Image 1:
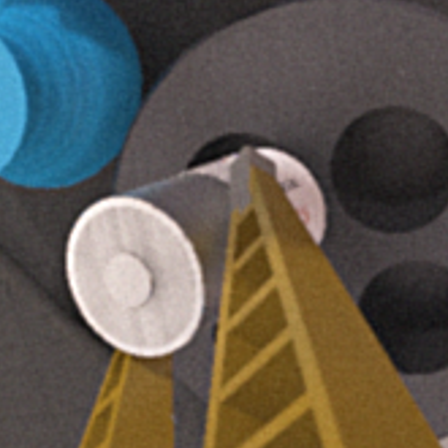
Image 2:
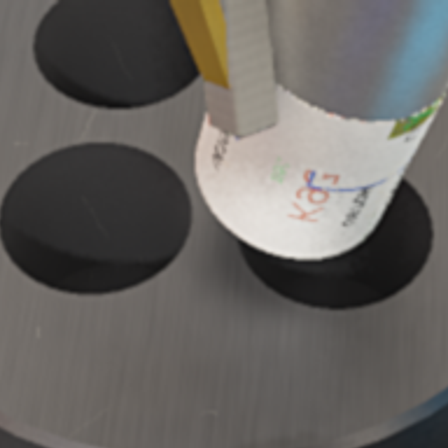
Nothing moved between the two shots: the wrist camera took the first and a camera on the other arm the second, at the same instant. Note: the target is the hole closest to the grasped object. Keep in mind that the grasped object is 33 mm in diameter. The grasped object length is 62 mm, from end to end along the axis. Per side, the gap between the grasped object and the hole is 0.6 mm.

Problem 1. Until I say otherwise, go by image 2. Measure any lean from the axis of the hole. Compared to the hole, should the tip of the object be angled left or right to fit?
Right.
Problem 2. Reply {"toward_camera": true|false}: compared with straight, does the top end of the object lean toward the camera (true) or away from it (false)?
{"toward_camera": true}
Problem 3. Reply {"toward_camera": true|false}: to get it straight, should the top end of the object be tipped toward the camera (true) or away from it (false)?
{"toward_camera": false}
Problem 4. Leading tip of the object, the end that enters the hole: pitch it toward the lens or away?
Toward the lens
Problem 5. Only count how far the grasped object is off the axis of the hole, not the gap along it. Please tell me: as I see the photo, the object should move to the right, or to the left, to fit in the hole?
To the right
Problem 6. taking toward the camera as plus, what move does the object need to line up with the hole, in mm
+4 mm
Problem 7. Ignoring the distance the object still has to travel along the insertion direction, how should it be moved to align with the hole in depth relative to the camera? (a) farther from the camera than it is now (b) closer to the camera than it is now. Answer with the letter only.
b
